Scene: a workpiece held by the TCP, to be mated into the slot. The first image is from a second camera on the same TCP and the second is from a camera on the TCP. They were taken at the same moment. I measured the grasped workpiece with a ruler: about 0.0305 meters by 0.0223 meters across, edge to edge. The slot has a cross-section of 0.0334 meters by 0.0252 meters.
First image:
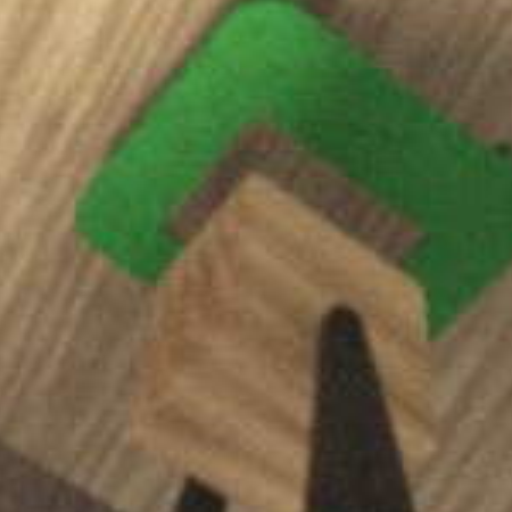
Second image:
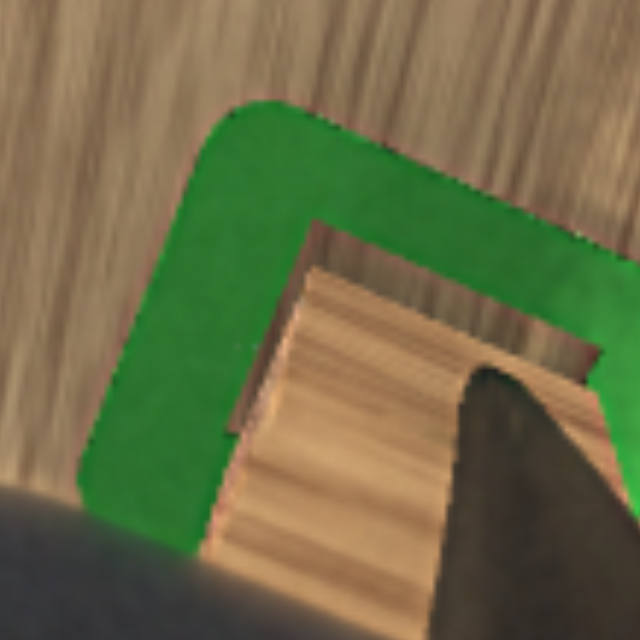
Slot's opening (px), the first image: [294, 232]
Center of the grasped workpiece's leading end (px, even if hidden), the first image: [291, 279]
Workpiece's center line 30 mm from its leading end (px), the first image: [283, 408]
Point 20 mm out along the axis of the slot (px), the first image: [290, 304]
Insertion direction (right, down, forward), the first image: [-0.01, -0.42, 0.91]
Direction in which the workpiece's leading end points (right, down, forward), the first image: [-0.01, -0.42, 0.91]
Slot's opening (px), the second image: [411, 391]
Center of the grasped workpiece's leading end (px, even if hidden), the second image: [410, 428]
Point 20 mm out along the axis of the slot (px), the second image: [409, 449]
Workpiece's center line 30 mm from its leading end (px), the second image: [406, 533]
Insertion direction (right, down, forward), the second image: [0.00, -0.38, 0.92]
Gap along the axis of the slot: 13 mm
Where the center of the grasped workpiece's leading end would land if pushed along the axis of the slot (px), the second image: [411, 391]
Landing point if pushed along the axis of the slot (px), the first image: [294, 232]

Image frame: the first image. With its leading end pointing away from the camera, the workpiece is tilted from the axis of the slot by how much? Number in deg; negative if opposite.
0

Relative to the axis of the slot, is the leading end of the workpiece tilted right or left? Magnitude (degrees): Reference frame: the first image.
0 degrees

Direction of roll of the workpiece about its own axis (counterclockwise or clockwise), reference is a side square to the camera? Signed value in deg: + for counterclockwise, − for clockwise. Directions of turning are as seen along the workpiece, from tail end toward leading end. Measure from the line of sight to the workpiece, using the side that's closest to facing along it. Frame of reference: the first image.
-35
